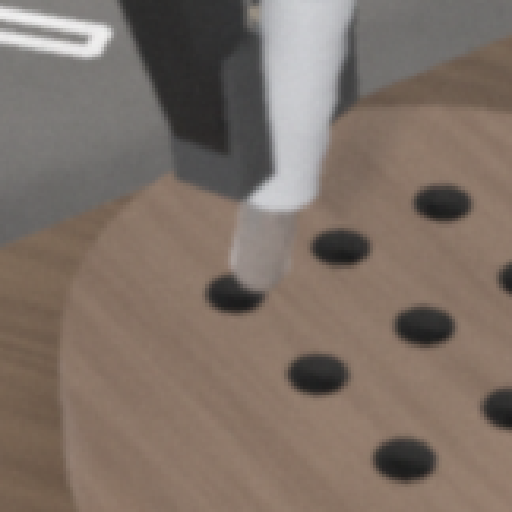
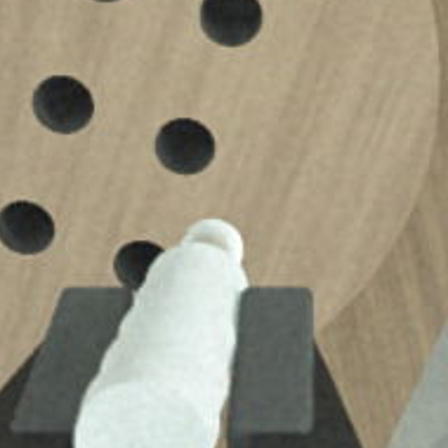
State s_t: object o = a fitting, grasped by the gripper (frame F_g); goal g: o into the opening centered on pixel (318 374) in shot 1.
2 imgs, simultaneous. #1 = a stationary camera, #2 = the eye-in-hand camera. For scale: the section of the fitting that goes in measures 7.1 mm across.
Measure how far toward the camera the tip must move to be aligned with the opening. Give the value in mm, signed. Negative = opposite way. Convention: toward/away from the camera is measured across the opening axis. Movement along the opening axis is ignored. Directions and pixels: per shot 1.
-1.1
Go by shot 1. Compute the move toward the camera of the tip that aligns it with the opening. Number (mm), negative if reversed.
-1.1
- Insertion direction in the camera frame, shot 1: [0.01, 0.70, 0.71]
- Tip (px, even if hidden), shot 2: (213, 244)
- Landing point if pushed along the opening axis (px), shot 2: (226, 187)
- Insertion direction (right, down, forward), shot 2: [0.01, -0.33, 0.94]
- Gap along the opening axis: 17.3 mm
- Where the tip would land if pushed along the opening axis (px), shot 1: (256, 379)
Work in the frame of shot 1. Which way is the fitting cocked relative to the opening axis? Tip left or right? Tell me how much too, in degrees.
Left, 7 degrees
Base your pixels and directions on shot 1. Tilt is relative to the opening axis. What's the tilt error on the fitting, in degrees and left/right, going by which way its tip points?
7° left
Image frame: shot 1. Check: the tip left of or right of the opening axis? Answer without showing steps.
Left
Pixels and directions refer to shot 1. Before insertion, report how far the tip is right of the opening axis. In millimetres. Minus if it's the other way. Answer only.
-7.8
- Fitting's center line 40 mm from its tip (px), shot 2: (158, 396)
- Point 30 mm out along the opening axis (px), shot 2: (149, 247)
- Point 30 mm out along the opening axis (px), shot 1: (323, 189)
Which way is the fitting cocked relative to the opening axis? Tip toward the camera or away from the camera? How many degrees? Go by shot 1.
Away, 4 degrees
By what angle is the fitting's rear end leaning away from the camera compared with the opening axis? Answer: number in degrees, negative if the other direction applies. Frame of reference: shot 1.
-4
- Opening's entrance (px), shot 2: (185, 146)
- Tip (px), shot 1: (257, 275)
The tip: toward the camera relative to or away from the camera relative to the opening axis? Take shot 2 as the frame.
Away
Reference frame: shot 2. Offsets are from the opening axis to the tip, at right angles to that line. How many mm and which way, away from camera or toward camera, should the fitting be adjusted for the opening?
4.0 mm toward the camera.
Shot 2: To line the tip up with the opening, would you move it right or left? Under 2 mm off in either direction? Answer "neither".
Left
